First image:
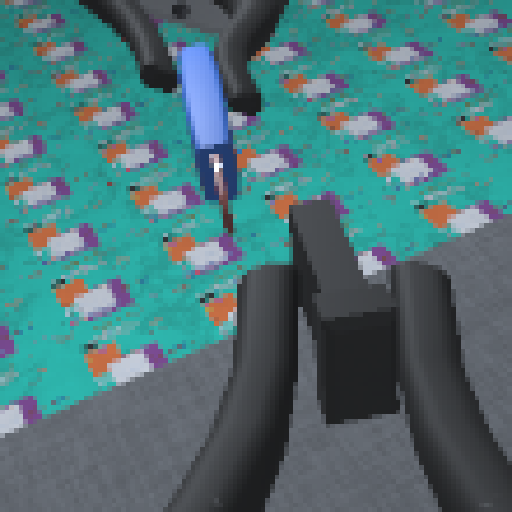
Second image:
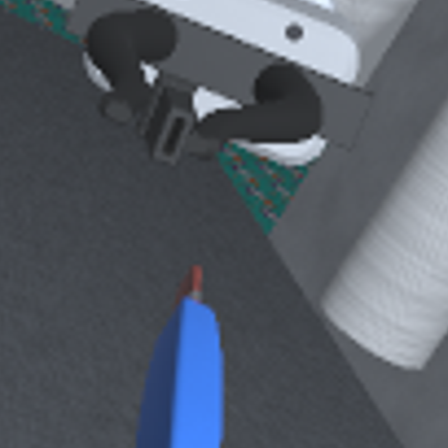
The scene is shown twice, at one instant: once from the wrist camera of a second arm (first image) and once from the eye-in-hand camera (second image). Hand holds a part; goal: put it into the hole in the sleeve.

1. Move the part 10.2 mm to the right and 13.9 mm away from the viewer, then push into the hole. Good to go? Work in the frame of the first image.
No. That move goes the wrong way. Tilt the part's rear end 2° to the left and 9° toward the viewer, pivoting on its leading end. Turn it 6° anticlockwise, as seen from its rear end. Move the part 10.2 mm to the right and 13.9 mm toward the viewer. Then slide it straight in.

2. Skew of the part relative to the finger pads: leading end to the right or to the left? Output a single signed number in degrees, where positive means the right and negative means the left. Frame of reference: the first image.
-4

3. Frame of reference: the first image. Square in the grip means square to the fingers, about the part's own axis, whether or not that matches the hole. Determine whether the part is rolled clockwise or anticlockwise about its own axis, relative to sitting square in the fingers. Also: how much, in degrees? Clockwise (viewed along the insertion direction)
clockwise, 30°
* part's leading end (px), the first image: (228, 223)
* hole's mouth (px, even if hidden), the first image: (310, 237)
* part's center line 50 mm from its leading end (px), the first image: (204, 103)
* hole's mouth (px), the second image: (173, 136)
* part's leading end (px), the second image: (188, 274)
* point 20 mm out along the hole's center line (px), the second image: (182, 166)
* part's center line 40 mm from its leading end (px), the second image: (180, 404)
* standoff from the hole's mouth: 28.4 mm
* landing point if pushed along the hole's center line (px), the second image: (175, 221)
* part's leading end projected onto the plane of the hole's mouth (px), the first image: (265, 347)
